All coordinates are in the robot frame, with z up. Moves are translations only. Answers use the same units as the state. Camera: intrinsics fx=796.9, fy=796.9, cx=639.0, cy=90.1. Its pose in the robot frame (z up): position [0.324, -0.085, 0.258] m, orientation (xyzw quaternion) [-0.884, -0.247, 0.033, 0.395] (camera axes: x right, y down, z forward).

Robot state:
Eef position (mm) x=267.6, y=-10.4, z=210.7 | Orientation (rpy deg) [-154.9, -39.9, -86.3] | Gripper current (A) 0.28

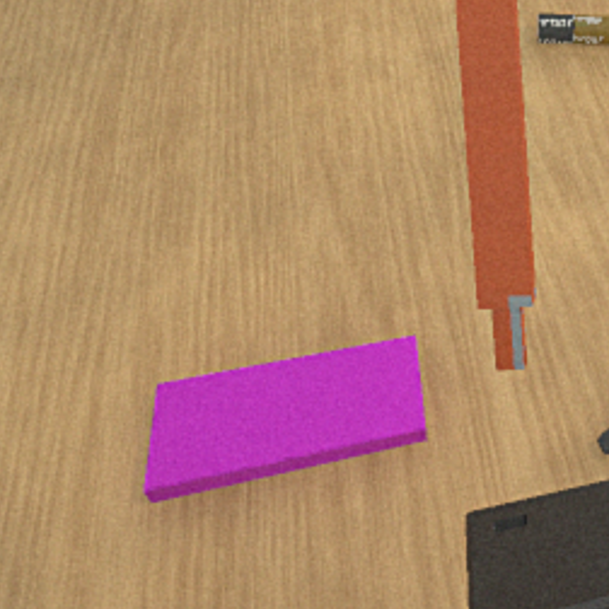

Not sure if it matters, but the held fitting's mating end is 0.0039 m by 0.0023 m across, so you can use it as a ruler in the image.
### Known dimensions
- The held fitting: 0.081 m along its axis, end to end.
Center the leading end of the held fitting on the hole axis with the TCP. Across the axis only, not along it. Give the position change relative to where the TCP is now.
x=-0.6, y=-3.3, z=1.8

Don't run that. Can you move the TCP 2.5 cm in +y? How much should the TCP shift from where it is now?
x=0.0, y=25.0, z=0.0
